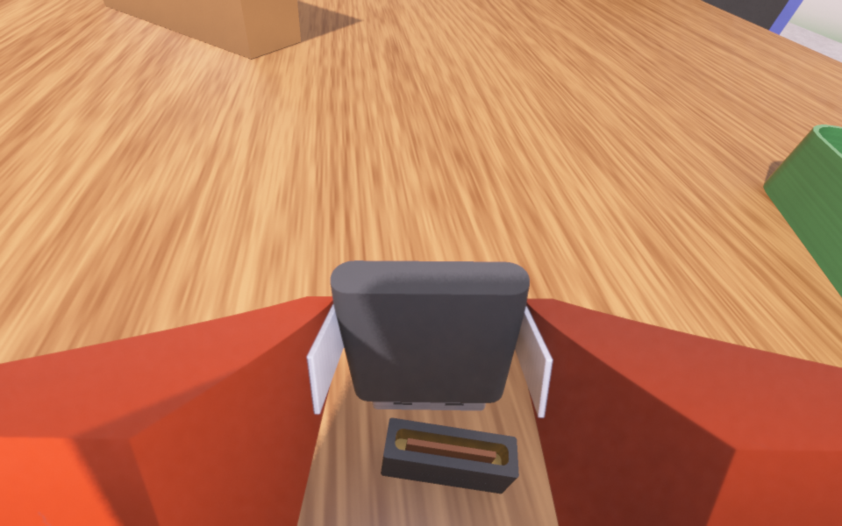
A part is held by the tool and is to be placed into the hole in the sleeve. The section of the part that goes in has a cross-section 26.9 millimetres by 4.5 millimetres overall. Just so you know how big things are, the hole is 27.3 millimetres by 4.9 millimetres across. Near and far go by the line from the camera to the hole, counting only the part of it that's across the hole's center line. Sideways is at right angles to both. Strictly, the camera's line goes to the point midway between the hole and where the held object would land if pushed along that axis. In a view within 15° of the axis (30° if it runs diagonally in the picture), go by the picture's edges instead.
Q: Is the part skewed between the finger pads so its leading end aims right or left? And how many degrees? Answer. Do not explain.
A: 0°
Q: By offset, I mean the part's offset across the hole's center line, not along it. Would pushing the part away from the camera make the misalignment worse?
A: Yes
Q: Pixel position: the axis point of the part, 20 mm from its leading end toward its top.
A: (428, 353)
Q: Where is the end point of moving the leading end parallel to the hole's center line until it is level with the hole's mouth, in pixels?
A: (425, 412)
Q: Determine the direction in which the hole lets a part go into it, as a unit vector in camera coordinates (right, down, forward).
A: [-0.12, 0.69, 0.72]
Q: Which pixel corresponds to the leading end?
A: (428, 401)
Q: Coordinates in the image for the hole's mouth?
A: (452, 446)
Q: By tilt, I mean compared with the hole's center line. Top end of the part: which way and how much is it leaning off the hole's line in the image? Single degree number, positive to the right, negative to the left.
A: -8°
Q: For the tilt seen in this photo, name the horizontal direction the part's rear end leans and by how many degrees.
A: Left, 8°
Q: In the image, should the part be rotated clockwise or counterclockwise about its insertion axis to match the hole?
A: clockwise
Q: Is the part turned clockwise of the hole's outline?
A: No.
